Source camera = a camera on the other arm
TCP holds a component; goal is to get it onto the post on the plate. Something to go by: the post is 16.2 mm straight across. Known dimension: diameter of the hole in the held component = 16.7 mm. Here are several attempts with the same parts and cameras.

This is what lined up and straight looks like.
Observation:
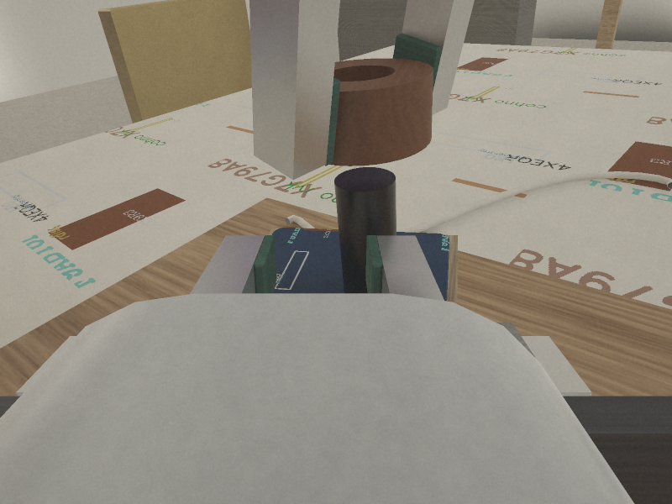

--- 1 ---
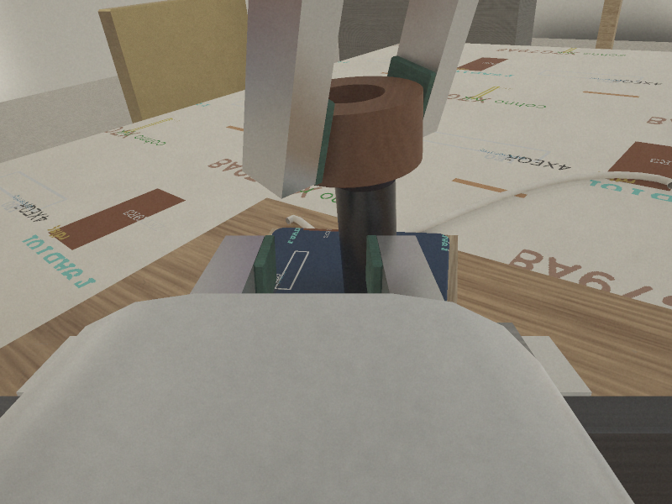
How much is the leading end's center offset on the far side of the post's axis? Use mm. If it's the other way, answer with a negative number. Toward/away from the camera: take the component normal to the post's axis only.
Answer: -3
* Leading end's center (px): [354, 159]
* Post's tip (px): [364, 178]
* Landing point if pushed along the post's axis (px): [355, 183]
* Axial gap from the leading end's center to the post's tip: 7 mm

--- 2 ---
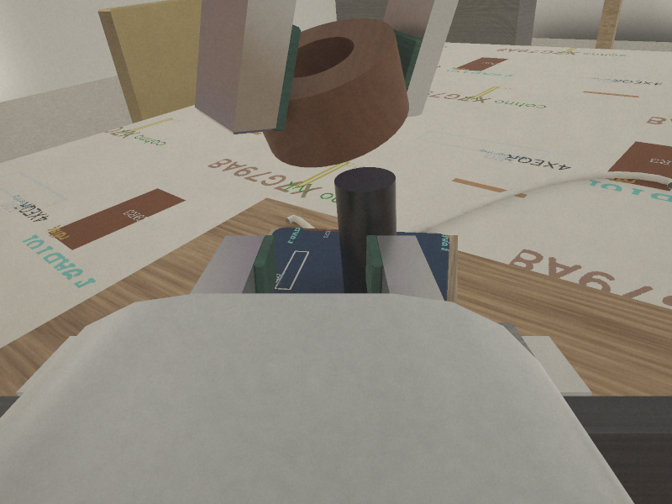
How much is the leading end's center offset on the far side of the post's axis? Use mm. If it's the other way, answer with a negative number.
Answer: -5
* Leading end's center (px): [337, 122]
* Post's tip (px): [364, 178]
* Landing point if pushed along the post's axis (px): [342, 188]
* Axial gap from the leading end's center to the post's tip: 17 mm

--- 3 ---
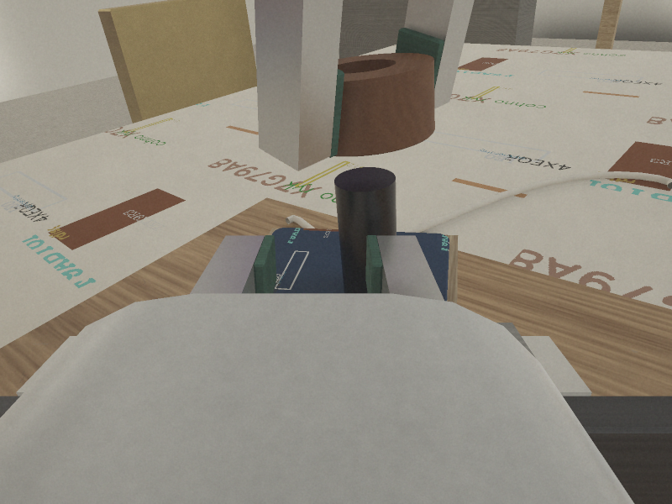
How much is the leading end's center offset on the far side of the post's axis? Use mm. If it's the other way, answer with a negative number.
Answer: +2
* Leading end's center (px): [366, 134]
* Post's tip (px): [364, 178]
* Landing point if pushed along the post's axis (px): [368, 175]
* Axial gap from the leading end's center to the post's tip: 11 mm

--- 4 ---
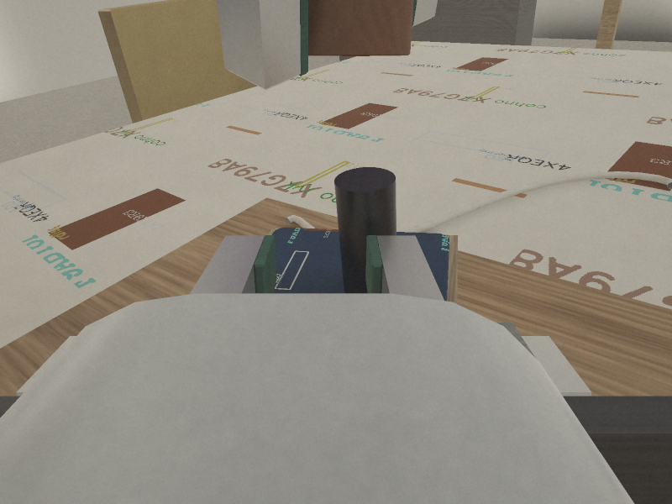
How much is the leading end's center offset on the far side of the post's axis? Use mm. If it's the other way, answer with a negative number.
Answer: +5
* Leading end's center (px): [338, 54]
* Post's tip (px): [364, 178]
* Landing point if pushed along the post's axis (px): [347, 173]
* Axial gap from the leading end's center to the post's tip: 30 mm

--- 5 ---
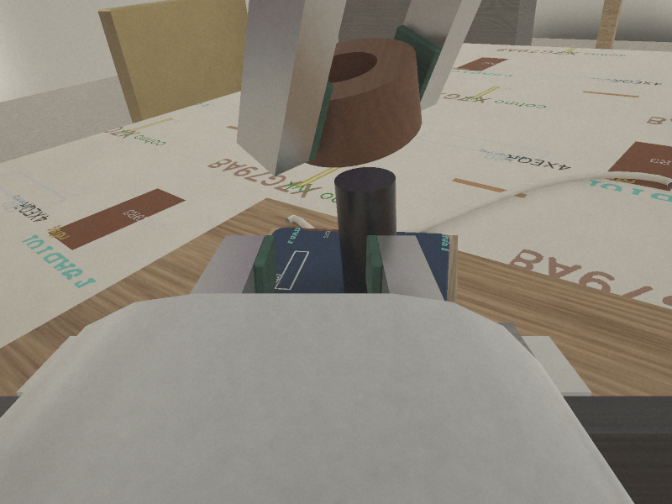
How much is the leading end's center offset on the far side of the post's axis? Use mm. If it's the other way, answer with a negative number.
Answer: +2
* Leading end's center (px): [354, 130]
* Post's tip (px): [364, 178]
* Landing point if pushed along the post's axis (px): [356, 176]
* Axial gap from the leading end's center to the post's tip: 13 mm

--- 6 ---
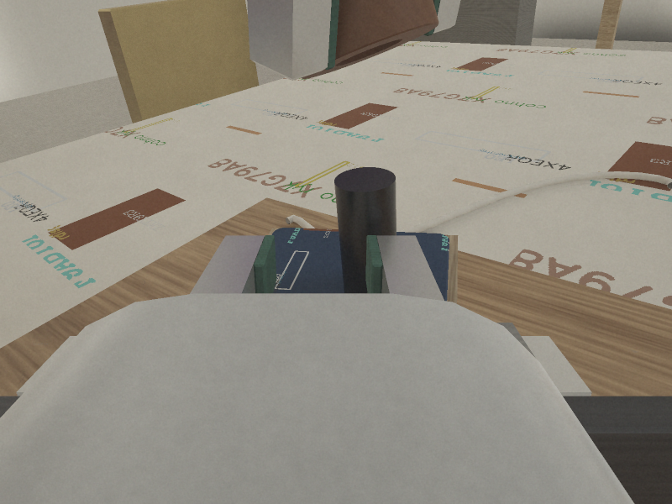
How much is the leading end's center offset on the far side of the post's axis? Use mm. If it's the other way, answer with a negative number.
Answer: +3
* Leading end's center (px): [368, 53]
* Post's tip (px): [364, 178]
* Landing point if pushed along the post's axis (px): [373, 173]
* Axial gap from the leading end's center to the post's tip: 30 mm

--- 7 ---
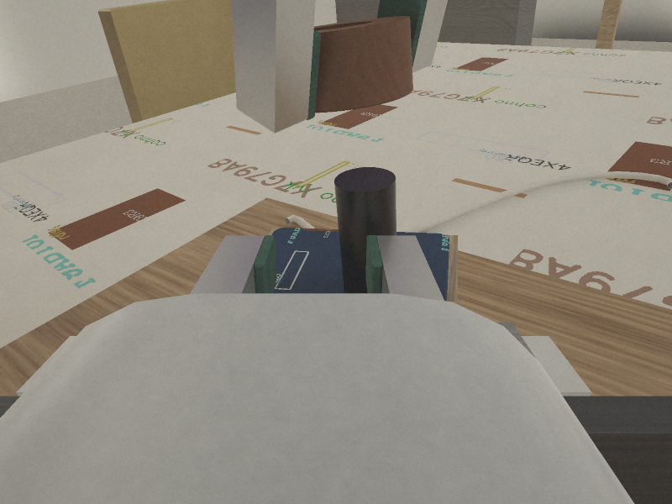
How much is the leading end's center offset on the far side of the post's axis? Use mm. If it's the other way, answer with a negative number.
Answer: +7
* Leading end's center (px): [345, 96]
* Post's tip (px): [364, 178]
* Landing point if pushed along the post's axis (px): [350, 169]
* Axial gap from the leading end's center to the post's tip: 20 mm
